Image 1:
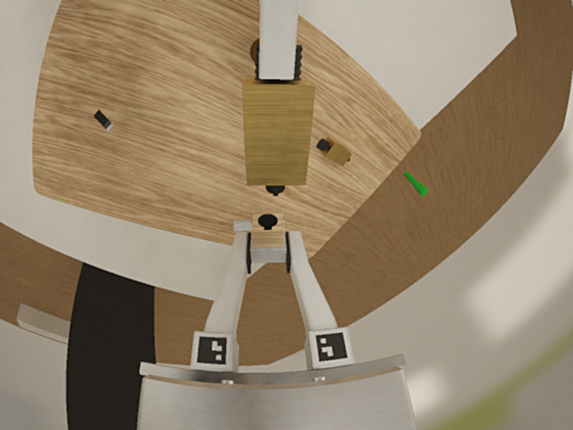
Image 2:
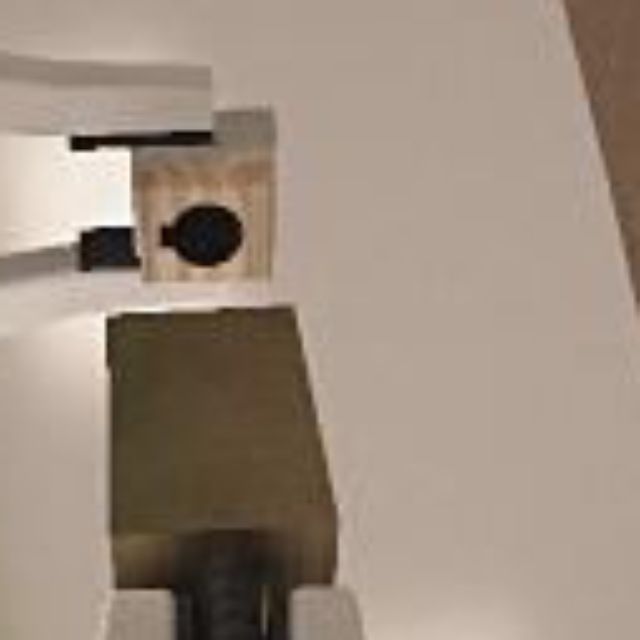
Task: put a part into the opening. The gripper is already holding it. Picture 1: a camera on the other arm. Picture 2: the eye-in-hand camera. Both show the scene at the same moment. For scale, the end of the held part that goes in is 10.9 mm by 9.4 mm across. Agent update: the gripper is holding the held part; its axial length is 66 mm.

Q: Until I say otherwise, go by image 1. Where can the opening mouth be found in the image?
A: (267, 220)

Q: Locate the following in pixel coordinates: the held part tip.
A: (275, 188)

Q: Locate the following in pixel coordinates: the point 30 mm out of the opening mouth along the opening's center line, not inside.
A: (267, 175)

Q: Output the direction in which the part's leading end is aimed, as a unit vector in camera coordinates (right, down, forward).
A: [-0.04, 0.75, 0.66]

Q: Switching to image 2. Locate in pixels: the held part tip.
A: (197, 343)

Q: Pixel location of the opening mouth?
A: (206, 235)

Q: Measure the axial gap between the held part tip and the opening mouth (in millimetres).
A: 23.3 mm

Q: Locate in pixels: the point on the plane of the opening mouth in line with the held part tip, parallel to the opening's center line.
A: (194, 257)

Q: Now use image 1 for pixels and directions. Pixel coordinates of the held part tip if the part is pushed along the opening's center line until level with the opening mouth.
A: (274, 222)

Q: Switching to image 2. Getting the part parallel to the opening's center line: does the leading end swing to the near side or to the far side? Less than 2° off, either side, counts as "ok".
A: ok

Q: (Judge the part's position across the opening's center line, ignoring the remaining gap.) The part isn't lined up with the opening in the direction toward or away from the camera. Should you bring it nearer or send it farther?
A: Nearer

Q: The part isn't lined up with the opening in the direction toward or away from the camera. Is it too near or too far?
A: Too far
